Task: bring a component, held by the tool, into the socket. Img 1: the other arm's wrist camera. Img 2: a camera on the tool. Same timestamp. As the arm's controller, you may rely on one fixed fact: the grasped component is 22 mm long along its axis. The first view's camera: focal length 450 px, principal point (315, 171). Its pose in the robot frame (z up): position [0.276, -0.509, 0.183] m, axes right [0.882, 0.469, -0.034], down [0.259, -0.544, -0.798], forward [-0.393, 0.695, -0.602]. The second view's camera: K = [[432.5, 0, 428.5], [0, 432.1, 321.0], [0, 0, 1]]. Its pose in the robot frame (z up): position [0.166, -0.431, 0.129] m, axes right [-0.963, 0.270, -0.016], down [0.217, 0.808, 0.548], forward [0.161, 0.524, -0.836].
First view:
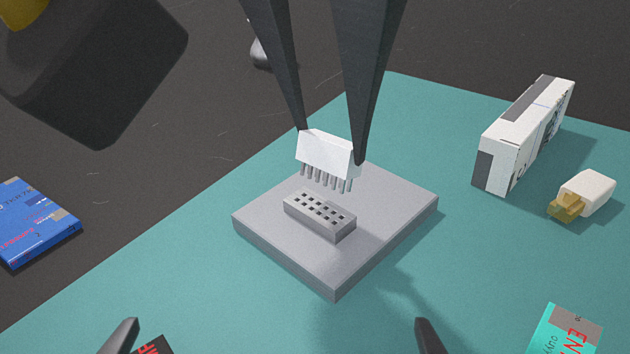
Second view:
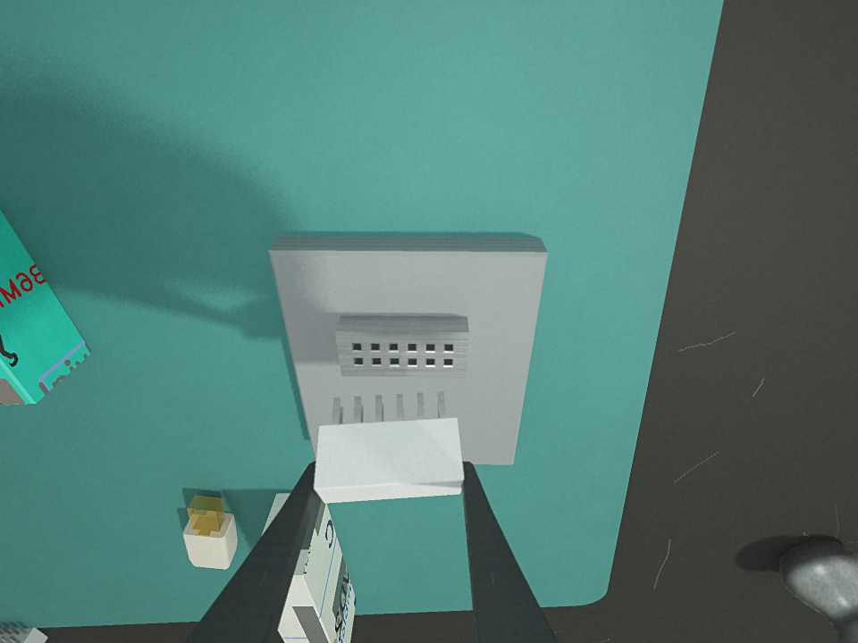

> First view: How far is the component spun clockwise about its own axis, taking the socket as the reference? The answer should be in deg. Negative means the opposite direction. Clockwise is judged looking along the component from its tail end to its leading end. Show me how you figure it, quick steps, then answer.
Across its leading end, its midline runs from (304, 174) to (346, 193)
Matched to the socket, that would run from (304, 174) to (346, 193)
So it's rolled about 0°
Answer: 0
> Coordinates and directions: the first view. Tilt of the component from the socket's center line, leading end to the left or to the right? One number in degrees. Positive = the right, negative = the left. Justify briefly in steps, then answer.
Leading end at (324, 183)
20 mm back along its center line: (331, 143)
If it were straight, that would be at (323, 148)
The difference has a component of 7.9 px to the right
At about 2.19 px/mm, that's 7.9 / 2.19 = 3.6 mm
Its tail end leans asin(3.6 / 20) = 10° that way, so its leading end points to the left
Answer: -10
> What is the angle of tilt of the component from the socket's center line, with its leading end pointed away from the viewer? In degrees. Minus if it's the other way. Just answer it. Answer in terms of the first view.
-18
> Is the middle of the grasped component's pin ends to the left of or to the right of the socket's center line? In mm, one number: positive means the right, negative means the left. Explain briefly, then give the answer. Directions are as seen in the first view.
Leading end at (324, 183), socket at (318, 207)
Gap along the axis ≈ 15.6 mm
Pushed straight in, it lands at (325, 207)
Its miss has a component of 6.4 px to the right
Scale that way ≈ 2.01 px/mm
Offset = 6.4 / 2.01 = 3.2 mm
Answer: 3.2
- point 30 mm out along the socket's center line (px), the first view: (316, 158)
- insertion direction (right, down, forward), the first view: [0.03, 0.80, 0.60]
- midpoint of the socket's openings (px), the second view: (402, 355)
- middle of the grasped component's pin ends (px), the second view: (389, 400)
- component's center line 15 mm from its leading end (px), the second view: (390, 459)
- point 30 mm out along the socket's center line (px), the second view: (393, 438)
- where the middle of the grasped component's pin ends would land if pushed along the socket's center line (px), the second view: (394, 361)
